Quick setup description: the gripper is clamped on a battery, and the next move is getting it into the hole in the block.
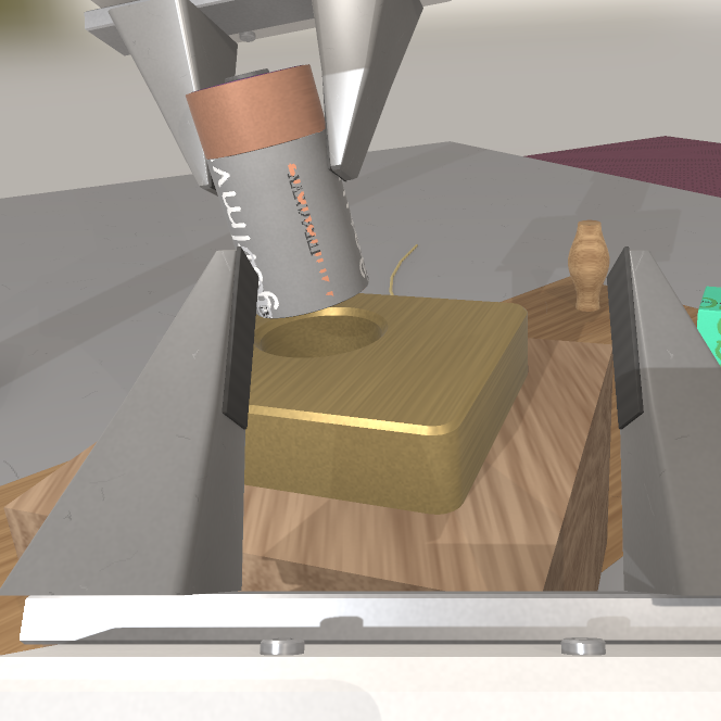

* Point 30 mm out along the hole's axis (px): (309,229)
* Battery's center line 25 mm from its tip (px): (287,211)
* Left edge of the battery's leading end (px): (256,312)
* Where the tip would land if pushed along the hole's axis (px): (317,331)
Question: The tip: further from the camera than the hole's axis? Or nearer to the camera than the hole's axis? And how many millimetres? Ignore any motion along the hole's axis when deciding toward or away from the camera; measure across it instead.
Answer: 0.6 mm nearer
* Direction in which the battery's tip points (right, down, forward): [0.23, 0.92, 0.31]
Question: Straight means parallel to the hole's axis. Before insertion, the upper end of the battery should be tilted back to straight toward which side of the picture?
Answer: Right
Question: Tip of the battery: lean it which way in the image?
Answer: Left
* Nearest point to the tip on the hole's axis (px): (316,295)
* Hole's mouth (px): (320,330)
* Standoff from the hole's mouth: 10.7 mm
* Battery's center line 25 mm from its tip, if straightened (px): (303,210)
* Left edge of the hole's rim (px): (259,337)
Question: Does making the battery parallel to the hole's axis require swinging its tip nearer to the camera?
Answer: No
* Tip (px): (313,296)
